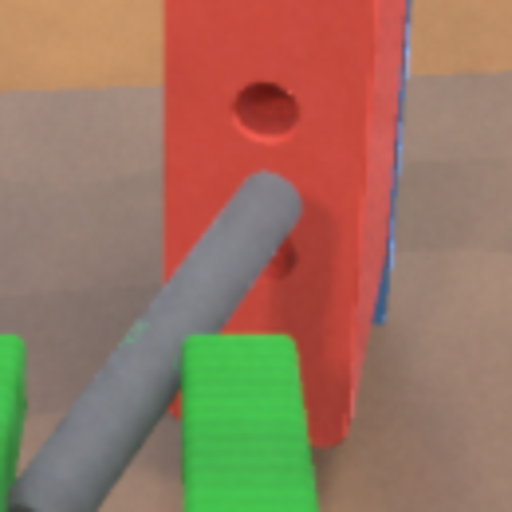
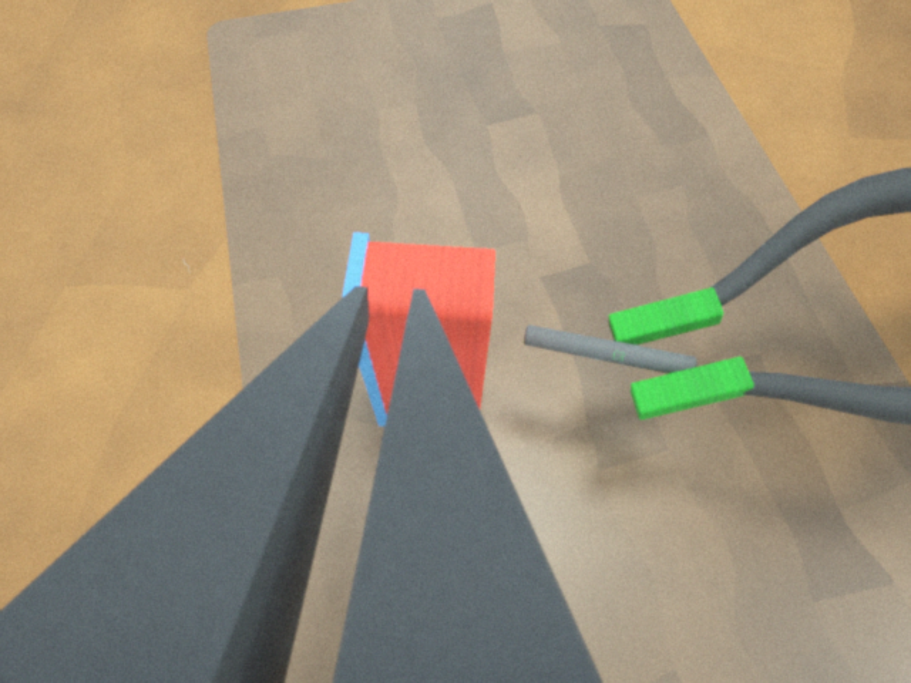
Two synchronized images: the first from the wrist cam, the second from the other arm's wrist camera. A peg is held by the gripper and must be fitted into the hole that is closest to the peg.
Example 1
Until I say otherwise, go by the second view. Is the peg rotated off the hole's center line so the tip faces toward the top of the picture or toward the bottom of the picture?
up
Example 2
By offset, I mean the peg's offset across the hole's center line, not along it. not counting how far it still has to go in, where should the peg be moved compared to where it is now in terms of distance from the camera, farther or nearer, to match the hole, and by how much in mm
nearer, 3.0 mm
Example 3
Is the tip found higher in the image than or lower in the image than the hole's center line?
higher
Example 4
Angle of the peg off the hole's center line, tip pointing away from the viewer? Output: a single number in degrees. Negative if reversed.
+9
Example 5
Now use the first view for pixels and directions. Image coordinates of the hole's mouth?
[265, 112]
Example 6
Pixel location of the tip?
[273, 197]
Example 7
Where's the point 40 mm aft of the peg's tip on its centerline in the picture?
[95, 442]
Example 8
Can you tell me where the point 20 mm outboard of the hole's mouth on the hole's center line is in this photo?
[226, 228]
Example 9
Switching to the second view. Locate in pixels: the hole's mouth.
[487, 338]
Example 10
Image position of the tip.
[525, 334]
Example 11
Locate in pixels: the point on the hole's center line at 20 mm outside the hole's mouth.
[551, 342]
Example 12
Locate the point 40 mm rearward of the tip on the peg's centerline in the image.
[655, 360]
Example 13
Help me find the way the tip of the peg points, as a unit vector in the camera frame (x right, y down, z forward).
[-0.97, -0.20, 0.17]
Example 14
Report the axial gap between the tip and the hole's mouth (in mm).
11.9 mm
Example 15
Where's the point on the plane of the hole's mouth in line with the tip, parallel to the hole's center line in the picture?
[487, 332]
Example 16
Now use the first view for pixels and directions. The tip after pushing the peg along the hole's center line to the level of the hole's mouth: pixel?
[293, 130]
